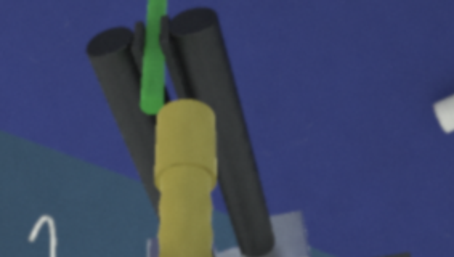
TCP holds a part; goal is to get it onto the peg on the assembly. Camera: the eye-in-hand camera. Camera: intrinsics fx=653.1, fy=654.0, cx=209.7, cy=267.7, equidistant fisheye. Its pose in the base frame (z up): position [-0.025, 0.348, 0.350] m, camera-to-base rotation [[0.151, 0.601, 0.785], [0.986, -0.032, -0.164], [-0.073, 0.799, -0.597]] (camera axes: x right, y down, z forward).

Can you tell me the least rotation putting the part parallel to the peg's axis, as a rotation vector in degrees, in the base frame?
[-2, -9, 1]

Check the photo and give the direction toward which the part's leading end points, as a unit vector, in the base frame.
[-0.16, -0.07, -0.99]

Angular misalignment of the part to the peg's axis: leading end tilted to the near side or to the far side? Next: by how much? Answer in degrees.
10° to the near side

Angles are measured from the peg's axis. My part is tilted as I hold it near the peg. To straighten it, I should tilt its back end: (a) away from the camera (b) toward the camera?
b

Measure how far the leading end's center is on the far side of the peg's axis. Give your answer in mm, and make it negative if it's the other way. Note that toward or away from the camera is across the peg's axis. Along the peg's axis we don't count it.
0.4
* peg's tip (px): (151, 105)
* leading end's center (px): (186, 118)
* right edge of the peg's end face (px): (163, 105)
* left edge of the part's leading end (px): (157, 117)
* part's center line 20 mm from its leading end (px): (185, 189)
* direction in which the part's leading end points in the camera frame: [-0.02, -0.88, 0.48]
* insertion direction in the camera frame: [-0.04, -0.79, 0.62]
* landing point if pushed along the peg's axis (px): (185, 106)
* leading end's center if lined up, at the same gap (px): (151, 116)
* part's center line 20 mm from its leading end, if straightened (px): (187, 179)
